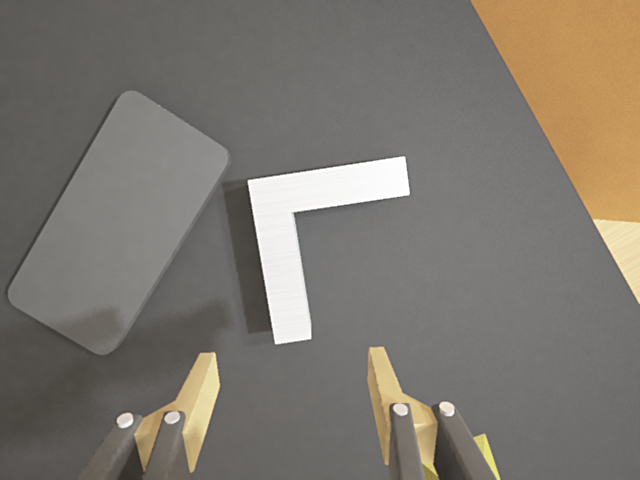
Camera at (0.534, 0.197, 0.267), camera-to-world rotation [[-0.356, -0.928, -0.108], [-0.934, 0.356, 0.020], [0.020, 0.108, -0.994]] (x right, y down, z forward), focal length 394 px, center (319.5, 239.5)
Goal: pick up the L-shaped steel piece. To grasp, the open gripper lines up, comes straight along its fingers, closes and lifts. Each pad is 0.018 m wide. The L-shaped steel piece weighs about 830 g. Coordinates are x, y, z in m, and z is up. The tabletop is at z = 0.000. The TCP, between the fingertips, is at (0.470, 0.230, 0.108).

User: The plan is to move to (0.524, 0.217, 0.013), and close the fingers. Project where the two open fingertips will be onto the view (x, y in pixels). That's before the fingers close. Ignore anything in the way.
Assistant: (239, 223) and (338, 221)

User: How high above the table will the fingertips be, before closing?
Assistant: 0.013 m

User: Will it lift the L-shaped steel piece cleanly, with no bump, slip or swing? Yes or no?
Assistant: Yes

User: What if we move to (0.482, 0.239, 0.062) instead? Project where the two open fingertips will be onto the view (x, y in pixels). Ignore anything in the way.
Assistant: (213, 319) and (332, 315)

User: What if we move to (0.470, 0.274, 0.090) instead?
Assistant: (139, 385) and (274, 381)

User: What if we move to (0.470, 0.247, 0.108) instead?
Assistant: (179, 384) and (330, 379)

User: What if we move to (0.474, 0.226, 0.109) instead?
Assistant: (223, 359) and (374, 354)
